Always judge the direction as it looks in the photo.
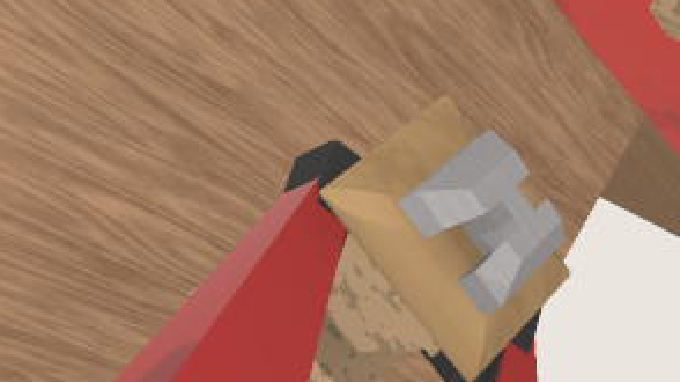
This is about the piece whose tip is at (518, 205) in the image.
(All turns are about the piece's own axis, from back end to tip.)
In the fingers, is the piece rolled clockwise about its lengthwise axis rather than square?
Yes

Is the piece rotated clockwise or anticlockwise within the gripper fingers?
Clockwise
